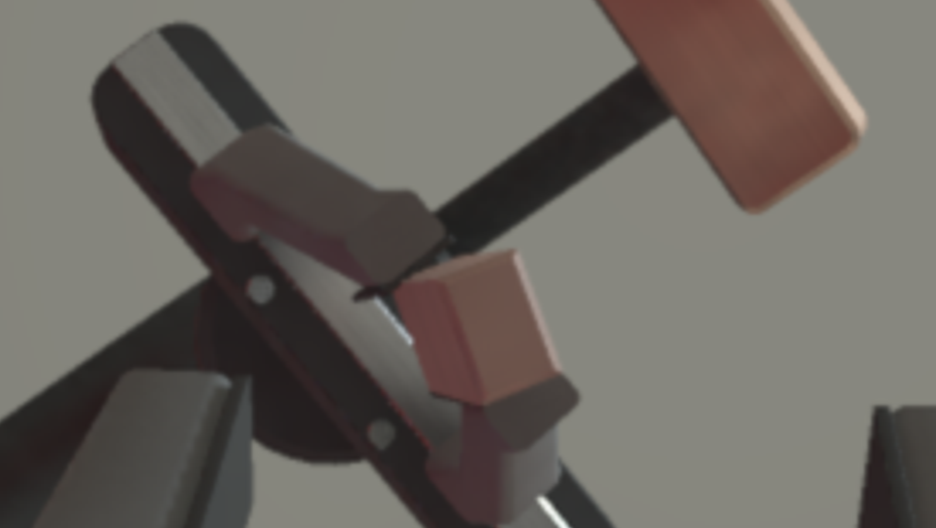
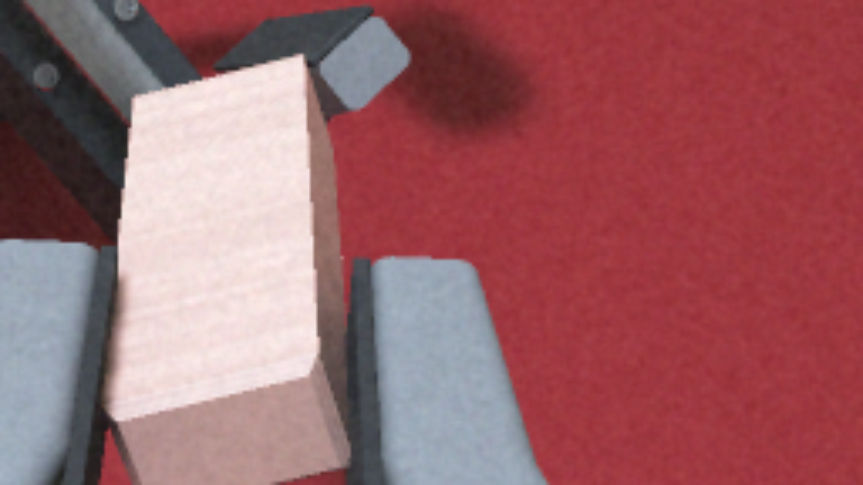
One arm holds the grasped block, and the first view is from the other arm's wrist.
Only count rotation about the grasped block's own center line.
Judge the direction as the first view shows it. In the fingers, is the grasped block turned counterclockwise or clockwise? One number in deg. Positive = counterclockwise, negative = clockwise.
-19
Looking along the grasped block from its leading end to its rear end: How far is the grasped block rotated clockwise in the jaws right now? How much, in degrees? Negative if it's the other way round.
19
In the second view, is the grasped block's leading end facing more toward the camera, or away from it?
Away
